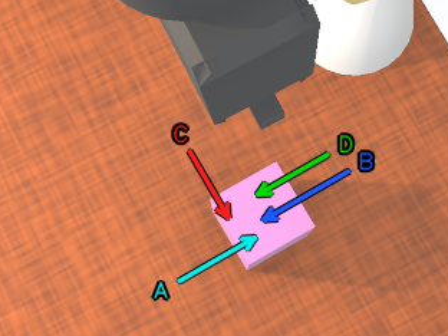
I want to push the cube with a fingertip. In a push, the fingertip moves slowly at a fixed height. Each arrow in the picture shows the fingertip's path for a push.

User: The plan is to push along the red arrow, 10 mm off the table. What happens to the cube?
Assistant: It slides, and turns counterclockwise by about 35° (seen from above).

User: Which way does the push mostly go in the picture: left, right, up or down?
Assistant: down

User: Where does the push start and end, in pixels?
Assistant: From (189, 151) to (228, 217)
